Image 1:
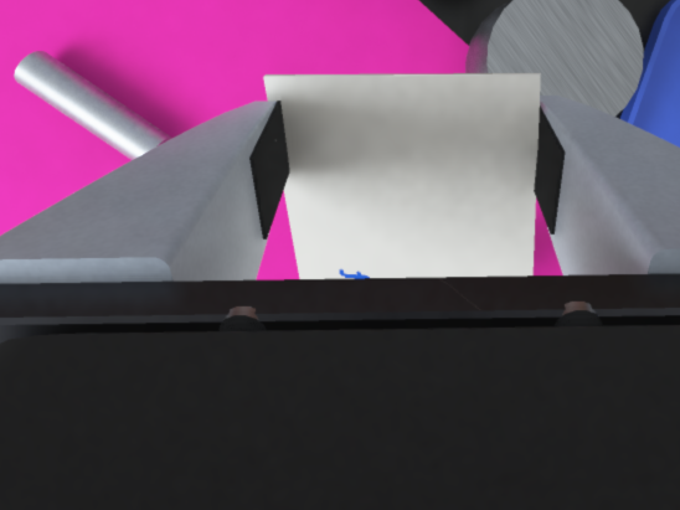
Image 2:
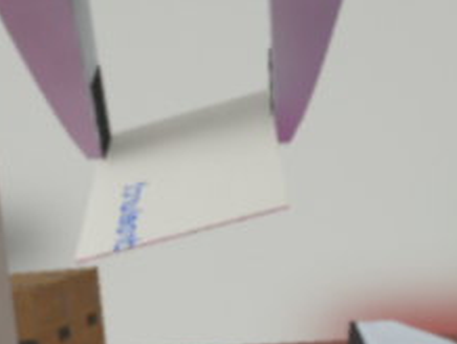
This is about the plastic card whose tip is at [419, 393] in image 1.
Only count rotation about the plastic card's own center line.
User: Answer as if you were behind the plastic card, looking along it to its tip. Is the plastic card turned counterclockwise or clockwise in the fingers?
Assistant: Clockwise

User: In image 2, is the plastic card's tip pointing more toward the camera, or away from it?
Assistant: Toward

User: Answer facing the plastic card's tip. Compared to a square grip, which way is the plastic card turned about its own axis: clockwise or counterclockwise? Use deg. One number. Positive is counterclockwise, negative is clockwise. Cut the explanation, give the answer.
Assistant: 10

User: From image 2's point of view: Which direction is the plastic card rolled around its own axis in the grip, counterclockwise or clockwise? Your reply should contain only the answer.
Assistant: Counterclockwise

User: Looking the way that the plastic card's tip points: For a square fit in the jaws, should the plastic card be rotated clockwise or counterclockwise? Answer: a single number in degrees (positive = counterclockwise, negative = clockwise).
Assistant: 10
